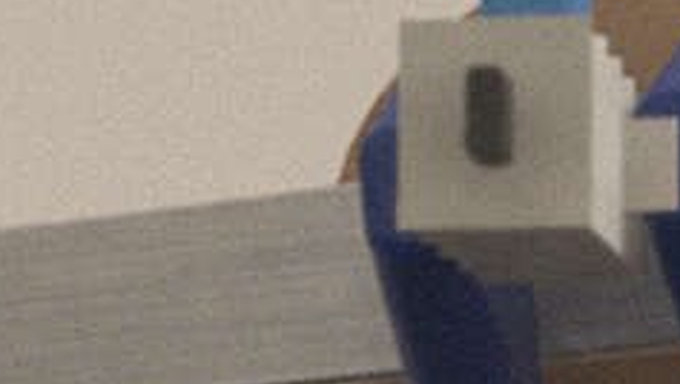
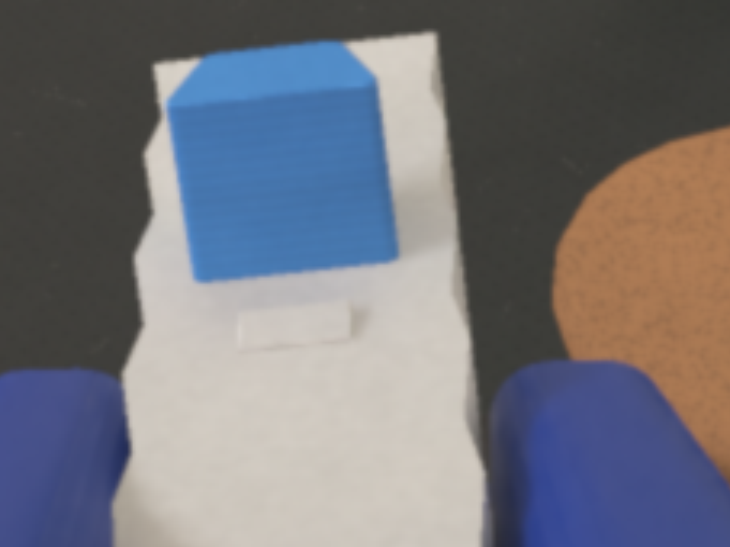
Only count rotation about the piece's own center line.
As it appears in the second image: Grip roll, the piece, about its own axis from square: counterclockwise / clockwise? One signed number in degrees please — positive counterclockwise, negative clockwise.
+6.0

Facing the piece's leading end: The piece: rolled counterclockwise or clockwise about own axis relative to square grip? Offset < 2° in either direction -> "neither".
clockwise

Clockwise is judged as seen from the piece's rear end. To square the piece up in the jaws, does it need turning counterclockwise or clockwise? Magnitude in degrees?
clockwise, 6.0°

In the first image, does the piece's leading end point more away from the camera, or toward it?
toward
